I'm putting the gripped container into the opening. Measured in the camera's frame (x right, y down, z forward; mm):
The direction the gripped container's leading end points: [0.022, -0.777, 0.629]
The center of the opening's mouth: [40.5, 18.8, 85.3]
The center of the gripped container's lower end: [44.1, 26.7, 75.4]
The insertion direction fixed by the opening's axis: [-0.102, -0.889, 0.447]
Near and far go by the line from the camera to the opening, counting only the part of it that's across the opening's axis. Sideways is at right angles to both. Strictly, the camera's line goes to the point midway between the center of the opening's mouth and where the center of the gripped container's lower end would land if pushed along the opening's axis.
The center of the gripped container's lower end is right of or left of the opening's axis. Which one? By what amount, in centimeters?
0.5 cm right
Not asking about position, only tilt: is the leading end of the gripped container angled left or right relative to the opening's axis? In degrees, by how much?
0°
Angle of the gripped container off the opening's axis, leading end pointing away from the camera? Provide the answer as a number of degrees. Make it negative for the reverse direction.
14
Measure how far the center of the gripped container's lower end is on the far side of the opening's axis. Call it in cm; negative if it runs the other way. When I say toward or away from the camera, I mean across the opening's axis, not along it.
-0.4
